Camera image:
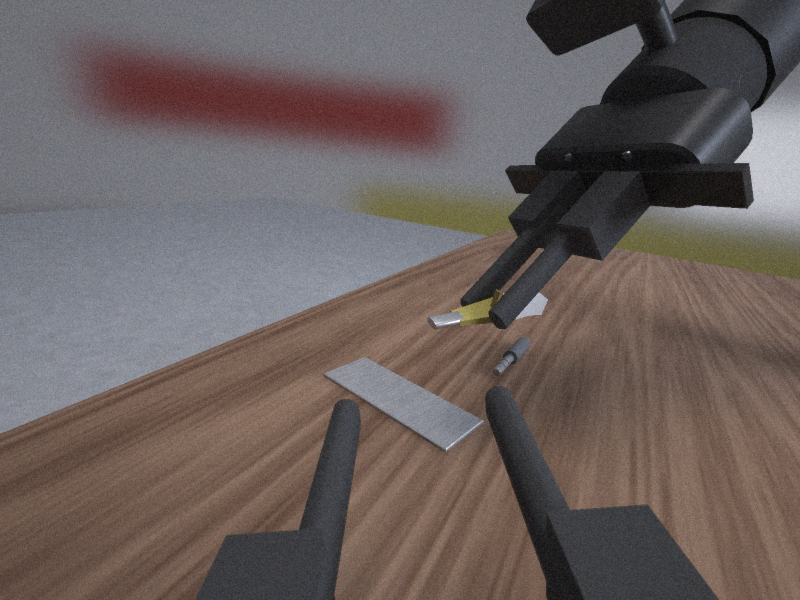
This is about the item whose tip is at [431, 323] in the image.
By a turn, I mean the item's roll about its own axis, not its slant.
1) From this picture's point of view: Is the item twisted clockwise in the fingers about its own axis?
yes
